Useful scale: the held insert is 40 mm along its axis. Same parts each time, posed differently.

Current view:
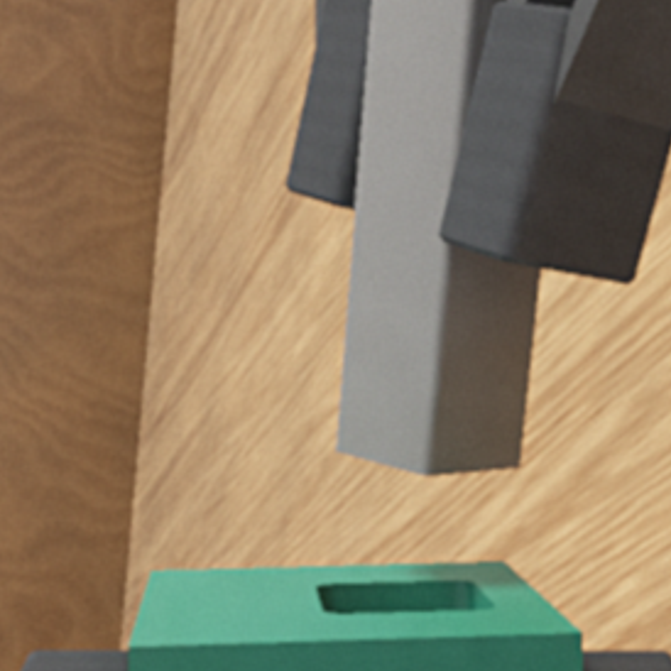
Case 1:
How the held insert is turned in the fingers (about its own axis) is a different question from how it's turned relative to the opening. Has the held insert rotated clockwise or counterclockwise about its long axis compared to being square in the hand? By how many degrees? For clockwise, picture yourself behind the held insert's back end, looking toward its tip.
8.1° counterclockwise
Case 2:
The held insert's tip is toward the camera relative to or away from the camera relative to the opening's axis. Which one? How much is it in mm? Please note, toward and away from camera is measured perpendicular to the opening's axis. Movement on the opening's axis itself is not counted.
10.0 mm away
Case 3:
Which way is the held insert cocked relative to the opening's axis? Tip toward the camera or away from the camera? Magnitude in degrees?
4.5° away
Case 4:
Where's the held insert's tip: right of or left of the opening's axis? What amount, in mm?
2.4 mm right
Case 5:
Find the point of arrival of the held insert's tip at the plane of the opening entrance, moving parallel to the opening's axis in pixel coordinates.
(428, 575)

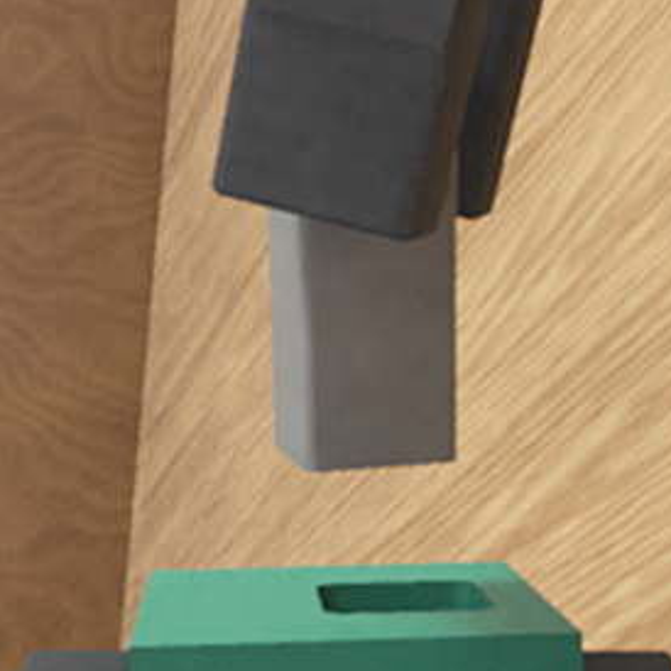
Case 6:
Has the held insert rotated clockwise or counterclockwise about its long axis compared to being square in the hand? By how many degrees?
29.4° counterclockwise
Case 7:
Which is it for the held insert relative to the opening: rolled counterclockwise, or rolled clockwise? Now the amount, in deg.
10.8° counterclockwise
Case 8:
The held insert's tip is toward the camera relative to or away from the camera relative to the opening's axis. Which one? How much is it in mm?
3.2 mm toward
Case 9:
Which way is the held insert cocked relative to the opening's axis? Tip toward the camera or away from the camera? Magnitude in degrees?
6.2° away
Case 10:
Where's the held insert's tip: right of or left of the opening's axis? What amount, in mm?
3.1 mm left
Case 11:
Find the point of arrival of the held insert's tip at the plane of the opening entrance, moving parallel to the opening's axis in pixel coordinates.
(365, 603)

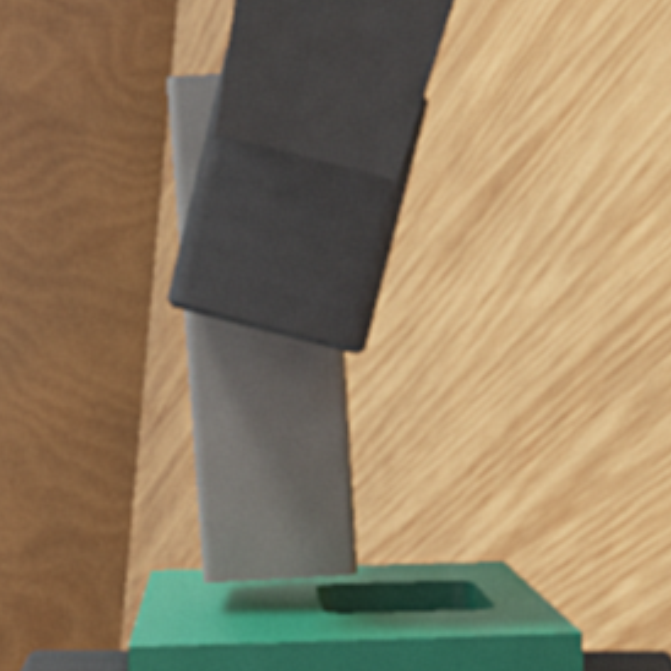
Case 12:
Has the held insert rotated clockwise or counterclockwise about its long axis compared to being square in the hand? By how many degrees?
0.0°
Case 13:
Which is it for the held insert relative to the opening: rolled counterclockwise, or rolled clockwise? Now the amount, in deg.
4.7° clockwise
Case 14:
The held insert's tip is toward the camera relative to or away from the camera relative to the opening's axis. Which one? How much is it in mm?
0.9 mm toward
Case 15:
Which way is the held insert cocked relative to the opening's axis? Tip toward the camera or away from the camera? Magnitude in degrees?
0.2° away
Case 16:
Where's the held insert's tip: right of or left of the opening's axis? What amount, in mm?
10.1 mm left
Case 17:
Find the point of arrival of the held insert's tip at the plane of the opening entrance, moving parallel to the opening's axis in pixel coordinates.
(283, 599)
